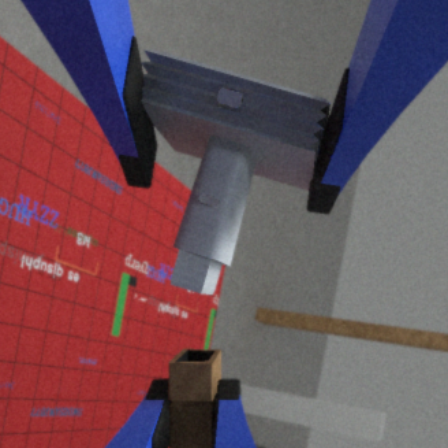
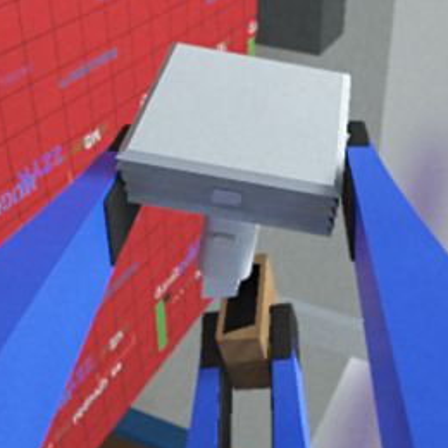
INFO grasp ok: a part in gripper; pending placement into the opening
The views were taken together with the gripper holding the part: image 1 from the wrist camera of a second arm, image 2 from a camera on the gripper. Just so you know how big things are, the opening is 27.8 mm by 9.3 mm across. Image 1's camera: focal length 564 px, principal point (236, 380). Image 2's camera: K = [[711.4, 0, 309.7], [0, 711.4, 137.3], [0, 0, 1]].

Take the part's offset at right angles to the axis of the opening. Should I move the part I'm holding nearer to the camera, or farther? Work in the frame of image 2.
I should move it farther.
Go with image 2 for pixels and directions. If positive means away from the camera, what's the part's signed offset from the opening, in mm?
-5.7 mm
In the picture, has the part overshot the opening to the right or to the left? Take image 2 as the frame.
It has overshot to the left.
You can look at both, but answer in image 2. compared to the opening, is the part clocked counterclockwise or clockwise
clockwise
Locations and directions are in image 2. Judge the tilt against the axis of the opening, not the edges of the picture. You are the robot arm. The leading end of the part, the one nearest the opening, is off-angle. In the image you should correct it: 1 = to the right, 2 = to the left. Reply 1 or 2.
1
